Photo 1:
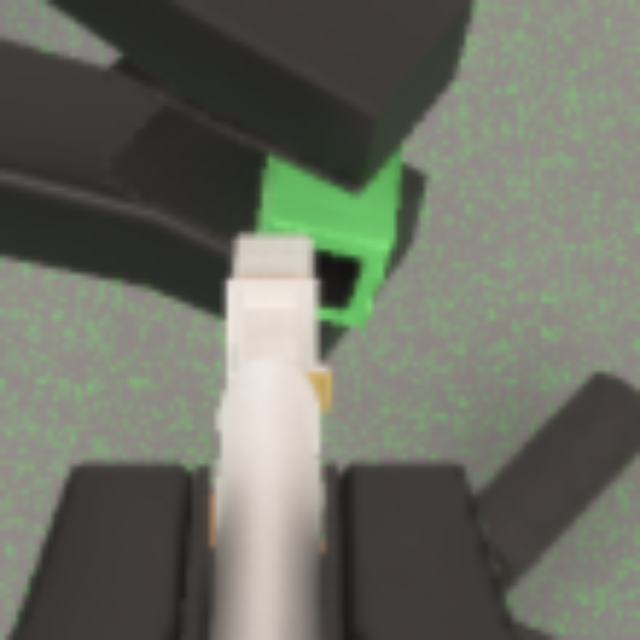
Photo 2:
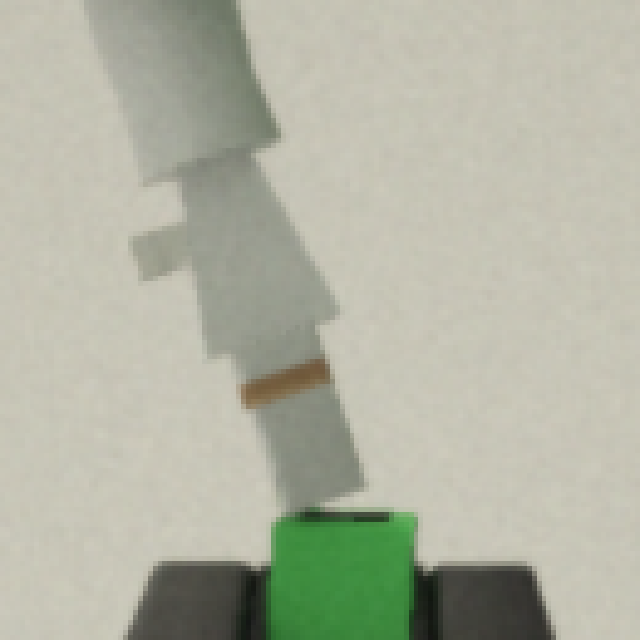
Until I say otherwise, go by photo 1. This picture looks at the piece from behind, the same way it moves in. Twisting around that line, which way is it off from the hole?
Counterclockwise.
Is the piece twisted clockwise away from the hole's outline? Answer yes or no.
No
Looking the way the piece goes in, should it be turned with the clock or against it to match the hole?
With it
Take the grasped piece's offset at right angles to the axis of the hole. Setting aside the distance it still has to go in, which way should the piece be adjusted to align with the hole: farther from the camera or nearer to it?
Farther
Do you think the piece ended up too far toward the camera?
Yes
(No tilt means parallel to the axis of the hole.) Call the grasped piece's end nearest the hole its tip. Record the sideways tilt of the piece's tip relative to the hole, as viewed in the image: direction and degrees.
Left, 3°
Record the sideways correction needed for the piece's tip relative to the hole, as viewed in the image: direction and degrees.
Right, 3°
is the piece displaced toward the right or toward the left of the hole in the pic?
toward the left
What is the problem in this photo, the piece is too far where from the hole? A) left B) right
A
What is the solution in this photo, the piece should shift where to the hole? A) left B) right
B
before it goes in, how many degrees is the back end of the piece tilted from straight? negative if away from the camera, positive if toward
+20°
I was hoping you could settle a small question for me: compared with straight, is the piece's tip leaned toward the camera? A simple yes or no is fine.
No
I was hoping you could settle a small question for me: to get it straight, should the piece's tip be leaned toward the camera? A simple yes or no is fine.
Yes
